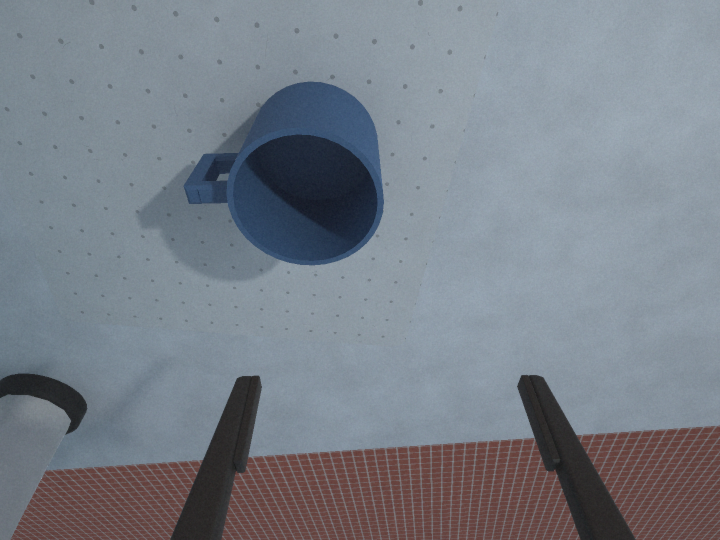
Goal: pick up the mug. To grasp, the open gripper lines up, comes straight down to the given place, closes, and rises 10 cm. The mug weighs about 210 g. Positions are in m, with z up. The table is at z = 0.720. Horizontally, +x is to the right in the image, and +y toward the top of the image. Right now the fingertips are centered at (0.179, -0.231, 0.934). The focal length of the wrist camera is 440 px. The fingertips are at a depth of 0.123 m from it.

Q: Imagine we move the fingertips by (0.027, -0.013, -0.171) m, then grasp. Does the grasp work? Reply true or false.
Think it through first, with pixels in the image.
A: Open fingertips: (356, 159) and (476, 159)
Their height above the table: 0.043 m
Way in: clear.
The fingers overlap it by 0.034 m from their tips.
Width at the pads: 0.003 m
Once gripped, the pads press on it head-on.
Weight: about 210 g
Center of mass: (303, 167), 0.047 m horizontally from the middle of where it's gripped
The pads can hold that.
Answer: true

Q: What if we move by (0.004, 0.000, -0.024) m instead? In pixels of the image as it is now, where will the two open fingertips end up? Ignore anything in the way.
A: (285, 318) and (508, 318)

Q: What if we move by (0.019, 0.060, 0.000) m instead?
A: (317, 188) and (685, 189)

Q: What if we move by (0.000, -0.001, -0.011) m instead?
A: (267, 350) and (507, 350)

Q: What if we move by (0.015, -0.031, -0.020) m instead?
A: (325, 387) and (525, 387)

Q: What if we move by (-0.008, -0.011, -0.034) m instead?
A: (259, 320) and (462, 319)

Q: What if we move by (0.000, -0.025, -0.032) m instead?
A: (284, 351) and (478, 350)

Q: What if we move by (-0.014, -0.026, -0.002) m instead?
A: (231, 426) and (456, 425)

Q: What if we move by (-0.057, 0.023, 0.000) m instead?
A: (13, 324) and (308, 324)
